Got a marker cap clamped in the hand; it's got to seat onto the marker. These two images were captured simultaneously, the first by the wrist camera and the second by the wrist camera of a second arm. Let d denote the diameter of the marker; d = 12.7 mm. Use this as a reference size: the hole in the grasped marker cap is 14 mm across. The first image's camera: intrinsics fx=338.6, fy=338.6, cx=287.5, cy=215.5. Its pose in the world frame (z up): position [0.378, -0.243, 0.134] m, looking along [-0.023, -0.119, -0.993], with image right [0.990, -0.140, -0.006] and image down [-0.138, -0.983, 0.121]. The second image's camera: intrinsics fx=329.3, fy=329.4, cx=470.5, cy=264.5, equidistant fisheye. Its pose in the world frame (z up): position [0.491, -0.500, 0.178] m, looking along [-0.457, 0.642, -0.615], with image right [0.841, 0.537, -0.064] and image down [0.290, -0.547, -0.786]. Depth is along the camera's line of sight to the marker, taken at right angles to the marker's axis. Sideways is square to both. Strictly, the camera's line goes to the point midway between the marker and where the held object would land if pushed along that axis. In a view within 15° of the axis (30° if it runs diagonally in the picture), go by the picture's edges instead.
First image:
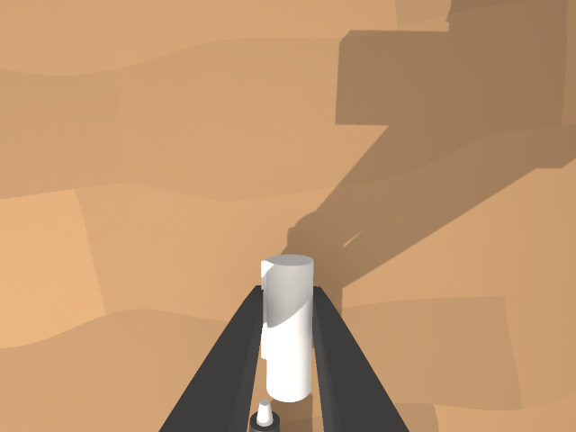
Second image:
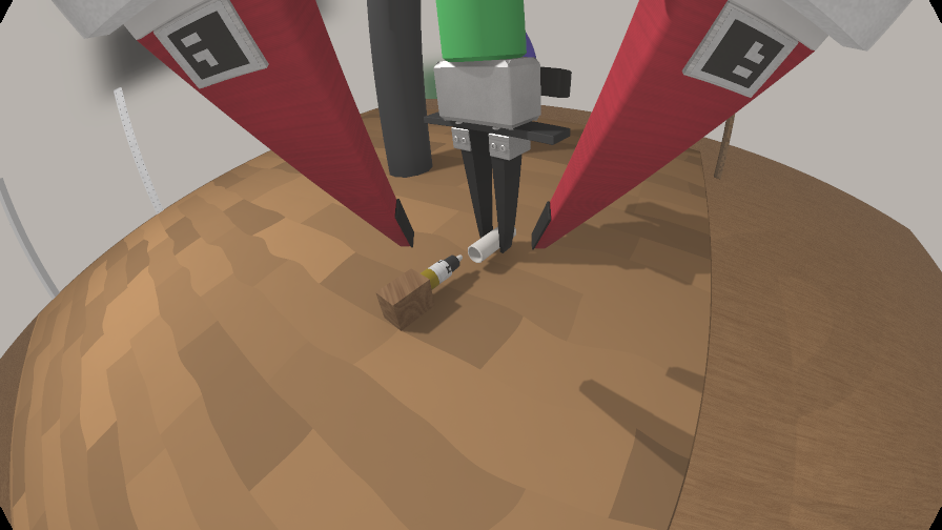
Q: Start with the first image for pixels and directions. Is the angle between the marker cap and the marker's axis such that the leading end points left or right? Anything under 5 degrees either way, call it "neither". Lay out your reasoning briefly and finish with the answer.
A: Leading end at (288, 387)
30 mm back along its center line: (289, 309)
If it were straight, that would be at (290, 309)
The difference has a component of 0.5 px left
At about 2.8 px/mm, that's 0.5 / 2.8 = 0.2 mm
Its tail end leans asin(0.2 / 30) = 0° that way
So: neither

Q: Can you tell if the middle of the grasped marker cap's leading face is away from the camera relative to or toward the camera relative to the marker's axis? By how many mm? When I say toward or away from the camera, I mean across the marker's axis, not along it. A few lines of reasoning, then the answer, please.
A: The first image: leading end at (288, 387), marker at (264, 402)
The second image: leading end at (474, 254), marker at (461, 256)
Let g be the gap along the axis, d the offset away from the first image's camera, and s the offset to the right in the first image
s ≈ 8.8 mm
In the first image it looks 4.4 mm out along the axis: 0.81 g + 0.58 d - 0.02 s = 4.4
In the second image it looks 10.1 mm out along the axis: 0.83 g - 0.41 d + 0.38 s = 10.1
Solving: g = 7.1 mm, d = -2.1 mm
So: toward, 2.1 mm
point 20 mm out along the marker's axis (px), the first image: (265, 351)
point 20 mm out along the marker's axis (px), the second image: (476, 245)
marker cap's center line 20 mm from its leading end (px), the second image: (489, 243)
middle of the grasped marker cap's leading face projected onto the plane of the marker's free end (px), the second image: (468, 258)
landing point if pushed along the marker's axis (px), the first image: (288, 406)
